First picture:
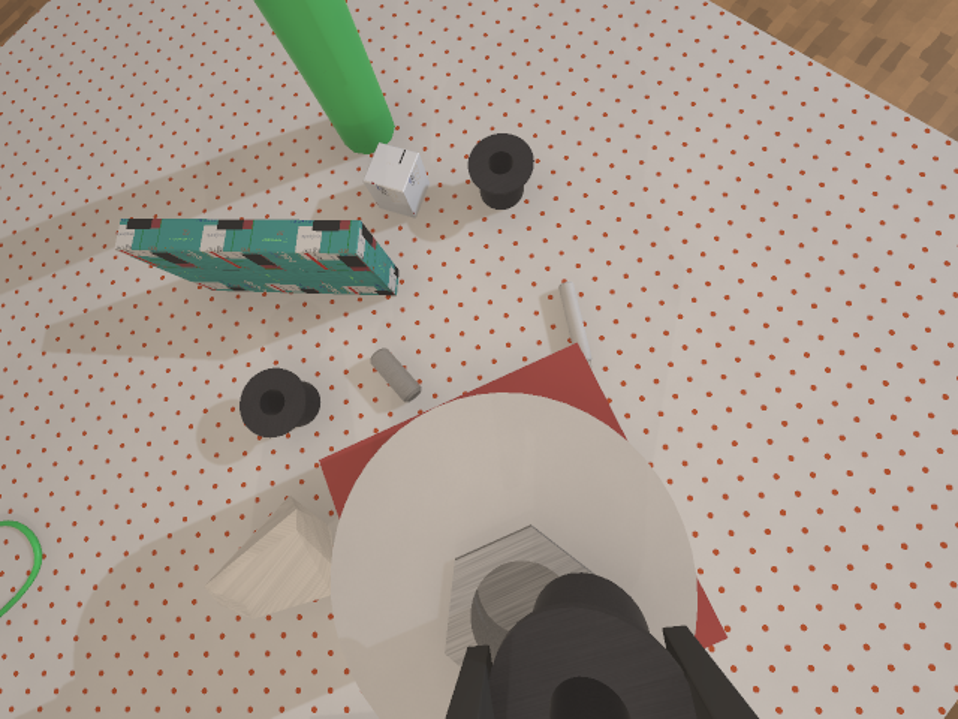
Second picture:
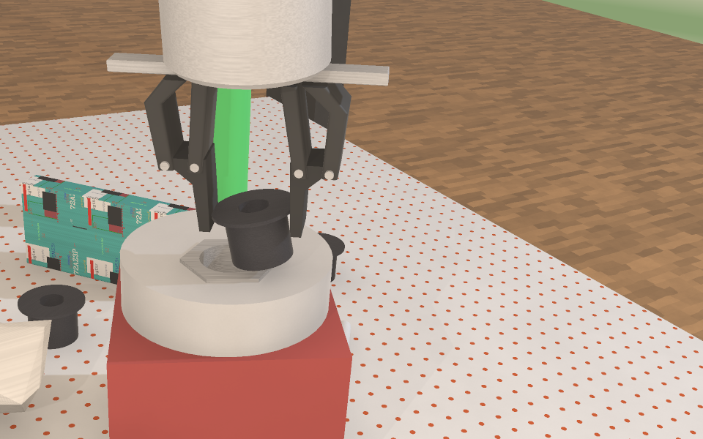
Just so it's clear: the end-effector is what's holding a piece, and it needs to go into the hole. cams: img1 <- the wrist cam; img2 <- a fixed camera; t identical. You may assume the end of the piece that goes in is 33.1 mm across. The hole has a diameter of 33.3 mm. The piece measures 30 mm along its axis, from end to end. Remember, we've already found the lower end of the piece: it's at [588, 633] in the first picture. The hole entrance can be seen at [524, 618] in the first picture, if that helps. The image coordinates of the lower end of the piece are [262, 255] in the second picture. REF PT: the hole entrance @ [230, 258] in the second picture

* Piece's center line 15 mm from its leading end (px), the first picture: [589, 670]
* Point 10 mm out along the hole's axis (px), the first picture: [525, 638]
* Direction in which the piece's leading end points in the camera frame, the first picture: [0.28, 0.09, 0.95]
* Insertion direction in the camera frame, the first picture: [0.09, 0.15, 0.98]
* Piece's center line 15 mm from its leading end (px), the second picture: [258, 230]
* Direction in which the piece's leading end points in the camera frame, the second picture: [0.12, 0.90, 0.42]
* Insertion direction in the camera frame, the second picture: [-0.09, 0.91, 0.41]
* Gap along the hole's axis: 5.4 mm
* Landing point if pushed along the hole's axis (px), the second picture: [262, 264]
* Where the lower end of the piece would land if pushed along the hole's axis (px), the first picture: [585, 622]

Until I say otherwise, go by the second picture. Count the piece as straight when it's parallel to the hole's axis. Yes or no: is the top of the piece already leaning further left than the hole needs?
yes

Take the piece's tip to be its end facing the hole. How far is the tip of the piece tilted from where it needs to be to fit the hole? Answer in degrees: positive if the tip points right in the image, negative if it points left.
+12°

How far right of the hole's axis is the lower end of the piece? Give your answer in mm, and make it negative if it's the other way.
17.3

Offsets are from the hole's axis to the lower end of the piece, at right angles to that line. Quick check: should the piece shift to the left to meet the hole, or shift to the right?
It should shift to the left.

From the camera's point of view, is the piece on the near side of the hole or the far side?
The near side.

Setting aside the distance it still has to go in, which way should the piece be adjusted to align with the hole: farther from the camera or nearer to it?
Farther
